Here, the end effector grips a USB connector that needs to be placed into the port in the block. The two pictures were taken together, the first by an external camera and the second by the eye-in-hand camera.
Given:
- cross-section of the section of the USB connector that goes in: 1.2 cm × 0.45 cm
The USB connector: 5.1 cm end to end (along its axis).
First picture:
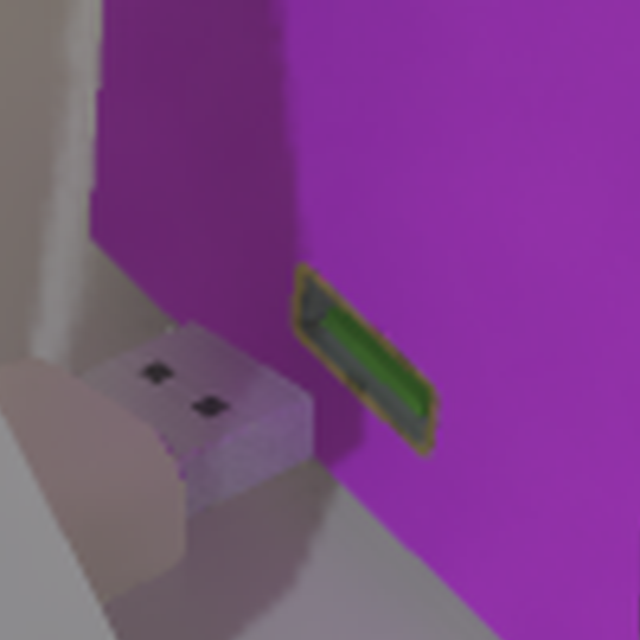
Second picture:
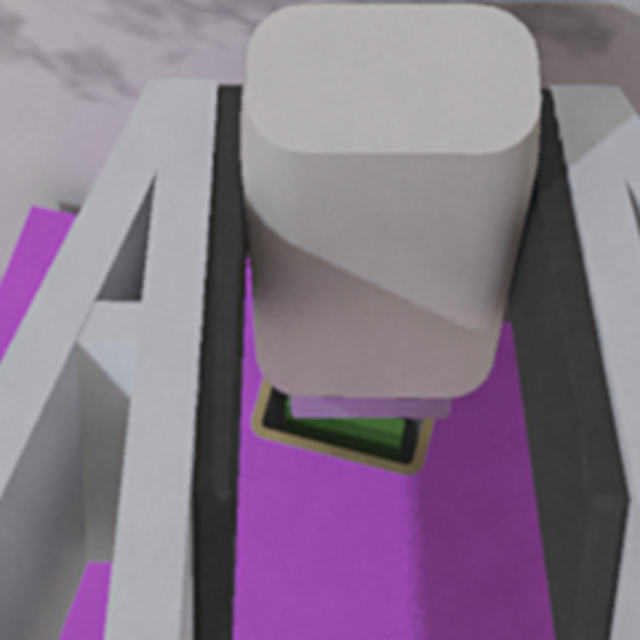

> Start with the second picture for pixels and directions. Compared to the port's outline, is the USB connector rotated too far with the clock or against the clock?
against

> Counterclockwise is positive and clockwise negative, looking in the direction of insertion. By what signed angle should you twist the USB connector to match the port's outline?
-15°

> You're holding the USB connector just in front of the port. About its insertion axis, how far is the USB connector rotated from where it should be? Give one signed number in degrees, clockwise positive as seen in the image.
-15°

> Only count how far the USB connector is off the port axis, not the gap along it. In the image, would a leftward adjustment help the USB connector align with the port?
Yes

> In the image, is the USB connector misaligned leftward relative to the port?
No

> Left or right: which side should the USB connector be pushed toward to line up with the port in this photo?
left

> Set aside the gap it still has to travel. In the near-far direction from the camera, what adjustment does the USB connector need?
Move it farther from the camera.

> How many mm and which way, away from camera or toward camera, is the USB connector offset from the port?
1 mm toward the camera.

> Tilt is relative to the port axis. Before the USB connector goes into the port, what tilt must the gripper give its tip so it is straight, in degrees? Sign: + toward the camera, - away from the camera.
+5°
